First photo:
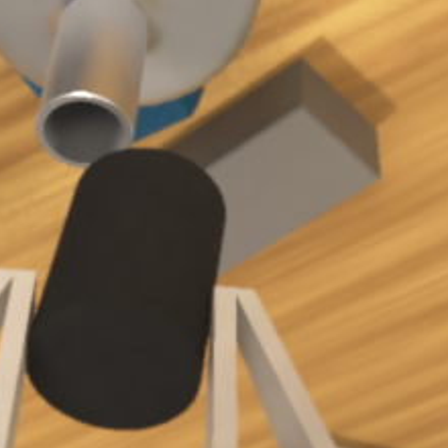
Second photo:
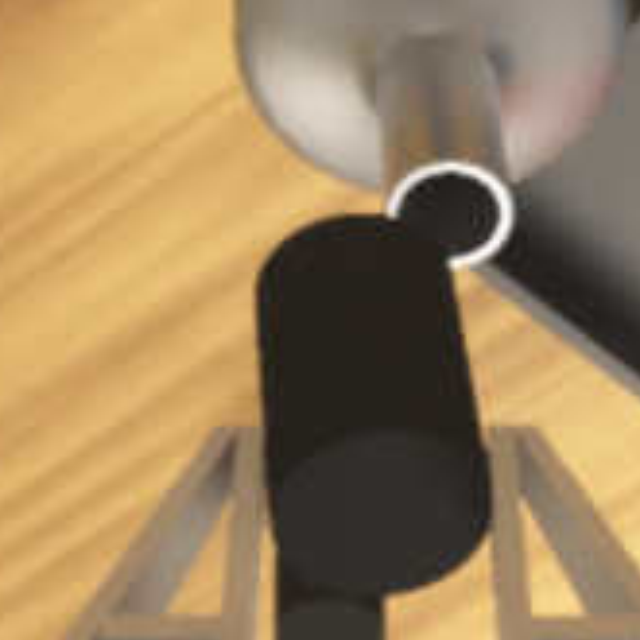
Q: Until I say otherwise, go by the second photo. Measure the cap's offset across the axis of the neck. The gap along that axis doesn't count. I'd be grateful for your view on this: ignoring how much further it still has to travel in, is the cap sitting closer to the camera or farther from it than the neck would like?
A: closer
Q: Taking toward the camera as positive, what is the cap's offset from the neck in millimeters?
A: 1 mm
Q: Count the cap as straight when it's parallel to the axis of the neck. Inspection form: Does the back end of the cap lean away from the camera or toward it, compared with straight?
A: The back end leans 4° away from the camera.
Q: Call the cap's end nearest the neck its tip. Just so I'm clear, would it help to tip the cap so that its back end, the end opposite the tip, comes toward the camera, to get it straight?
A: Yes
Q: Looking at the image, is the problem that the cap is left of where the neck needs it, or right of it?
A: It's left of it.
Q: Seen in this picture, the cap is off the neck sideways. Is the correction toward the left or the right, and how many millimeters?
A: Toward the right, 8 mm
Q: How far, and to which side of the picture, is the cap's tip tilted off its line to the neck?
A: 4° to the left
